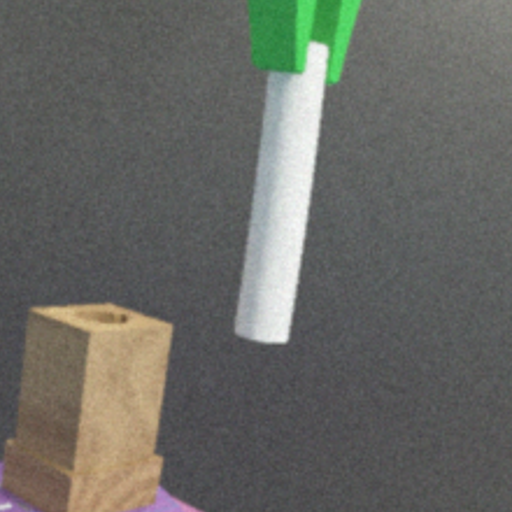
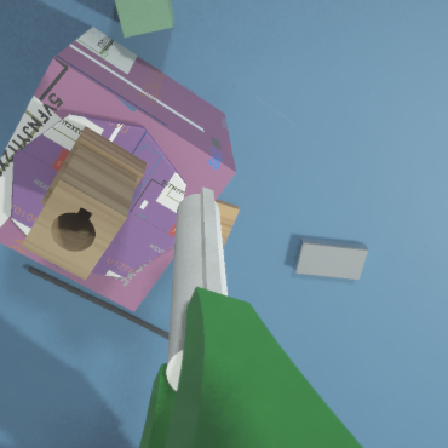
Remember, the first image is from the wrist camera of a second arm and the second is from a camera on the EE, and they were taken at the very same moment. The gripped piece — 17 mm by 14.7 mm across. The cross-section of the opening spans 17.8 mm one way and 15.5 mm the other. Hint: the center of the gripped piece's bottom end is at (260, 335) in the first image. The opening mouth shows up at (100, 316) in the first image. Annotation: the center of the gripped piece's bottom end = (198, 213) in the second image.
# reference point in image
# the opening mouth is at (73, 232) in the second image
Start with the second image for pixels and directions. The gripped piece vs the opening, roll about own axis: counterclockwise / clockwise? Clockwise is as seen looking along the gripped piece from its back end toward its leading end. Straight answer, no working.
Counterclockwise
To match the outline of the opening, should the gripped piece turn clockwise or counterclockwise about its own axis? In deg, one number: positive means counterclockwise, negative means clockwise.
-12.6
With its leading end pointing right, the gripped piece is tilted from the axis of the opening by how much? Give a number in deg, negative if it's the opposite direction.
0.0
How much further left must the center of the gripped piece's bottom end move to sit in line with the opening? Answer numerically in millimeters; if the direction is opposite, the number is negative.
+41
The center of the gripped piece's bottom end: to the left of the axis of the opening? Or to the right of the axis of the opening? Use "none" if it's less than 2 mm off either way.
Right
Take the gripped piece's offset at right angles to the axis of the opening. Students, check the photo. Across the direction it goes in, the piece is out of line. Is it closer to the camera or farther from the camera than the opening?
Closer
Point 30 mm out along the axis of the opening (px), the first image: (112, 209)
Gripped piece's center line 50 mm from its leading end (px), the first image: (287, 154)
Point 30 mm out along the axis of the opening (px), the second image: (54, 277)
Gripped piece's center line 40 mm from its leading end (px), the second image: (199, 274)
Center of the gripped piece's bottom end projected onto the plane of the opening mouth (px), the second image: (198, 211)
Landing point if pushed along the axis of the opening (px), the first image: (259, 340)
